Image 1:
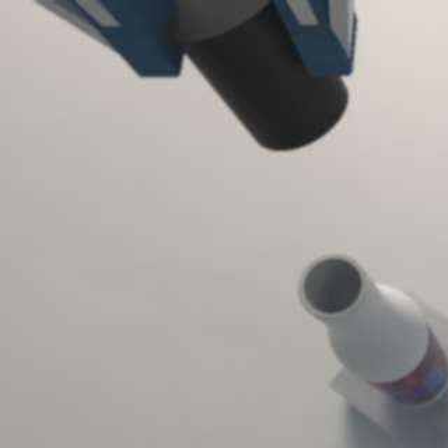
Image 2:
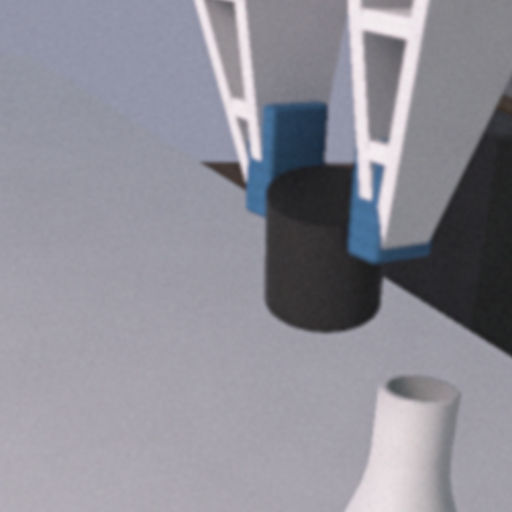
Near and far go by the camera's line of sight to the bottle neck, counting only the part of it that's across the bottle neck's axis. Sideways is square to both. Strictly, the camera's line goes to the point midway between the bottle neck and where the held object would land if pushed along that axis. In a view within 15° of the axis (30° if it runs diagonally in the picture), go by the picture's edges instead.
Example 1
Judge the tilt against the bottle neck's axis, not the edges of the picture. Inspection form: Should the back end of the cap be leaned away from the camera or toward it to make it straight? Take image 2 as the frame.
The back end should be leaned 17° away from the camera.

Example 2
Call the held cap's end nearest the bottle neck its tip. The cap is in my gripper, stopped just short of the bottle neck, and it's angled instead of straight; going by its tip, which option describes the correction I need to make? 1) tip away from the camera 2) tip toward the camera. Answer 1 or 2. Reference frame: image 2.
2

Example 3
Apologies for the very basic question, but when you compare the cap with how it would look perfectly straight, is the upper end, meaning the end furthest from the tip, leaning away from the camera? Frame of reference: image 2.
No

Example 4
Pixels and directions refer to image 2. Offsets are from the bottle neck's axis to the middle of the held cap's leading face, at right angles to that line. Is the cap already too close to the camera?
Yes

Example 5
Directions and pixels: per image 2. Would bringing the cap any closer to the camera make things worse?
Yes

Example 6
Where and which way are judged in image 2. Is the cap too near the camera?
Yes

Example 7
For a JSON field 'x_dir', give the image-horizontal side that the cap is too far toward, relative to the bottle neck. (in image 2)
left

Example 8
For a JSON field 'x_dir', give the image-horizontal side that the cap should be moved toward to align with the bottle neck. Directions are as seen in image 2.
right
